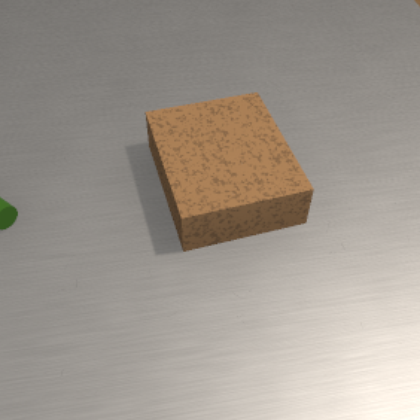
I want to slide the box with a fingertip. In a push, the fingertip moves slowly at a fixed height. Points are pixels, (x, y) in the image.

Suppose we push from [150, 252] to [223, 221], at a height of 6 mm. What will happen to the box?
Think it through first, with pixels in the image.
In the image, it goes mostly right.
The center of mass is at [223, 165]. Projected to the push's height, it's at [222, 176].
The push's line passes below the center of mass.
Pushing right, below the center of mass, turns it counterclockwise.
Answer: It slides, and turns counterclockwise by about 25° (seen from above).
